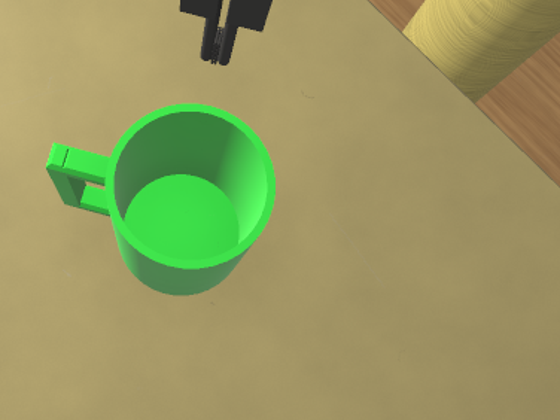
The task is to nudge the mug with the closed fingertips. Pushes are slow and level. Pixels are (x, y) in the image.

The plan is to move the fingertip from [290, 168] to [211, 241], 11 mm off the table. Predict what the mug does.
It slides, and turns clockwise by about 25° (seen from above).
